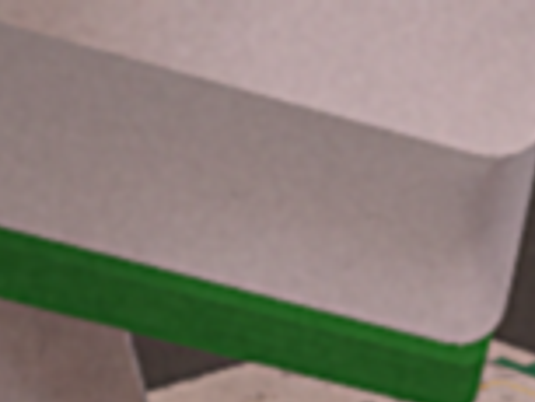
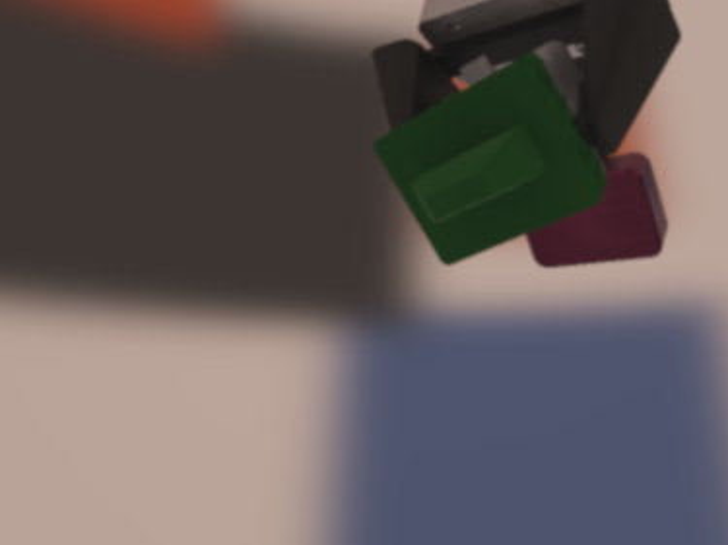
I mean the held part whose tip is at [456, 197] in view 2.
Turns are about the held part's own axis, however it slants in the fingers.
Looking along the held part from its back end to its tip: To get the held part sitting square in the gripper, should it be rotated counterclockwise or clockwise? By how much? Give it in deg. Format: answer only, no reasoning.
13° counterclockwise
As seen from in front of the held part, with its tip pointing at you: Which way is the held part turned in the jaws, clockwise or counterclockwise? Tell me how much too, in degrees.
13° counterclockwise
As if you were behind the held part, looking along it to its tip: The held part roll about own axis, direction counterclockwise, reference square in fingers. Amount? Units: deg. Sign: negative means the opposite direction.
-13
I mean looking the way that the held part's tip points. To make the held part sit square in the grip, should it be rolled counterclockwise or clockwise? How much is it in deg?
13° counterclockwise
